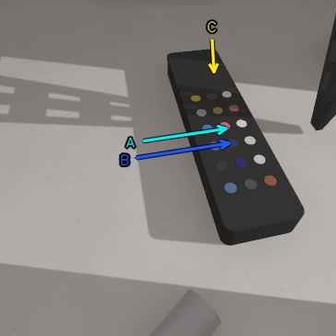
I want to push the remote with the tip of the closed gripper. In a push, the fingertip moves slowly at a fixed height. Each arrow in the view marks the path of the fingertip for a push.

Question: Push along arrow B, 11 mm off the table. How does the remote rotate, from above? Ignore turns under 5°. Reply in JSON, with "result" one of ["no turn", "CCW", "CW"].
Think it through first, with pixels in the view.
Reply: The push goes from (136, 157) to (228, 143).
In the view, it goes mostly right.
The center of mass is at (218, 123).
The push's line passes below the center of mass.
Pushing right, below the center of mass, turns it counterclockwise.
Answer: {"result": "CCW"}
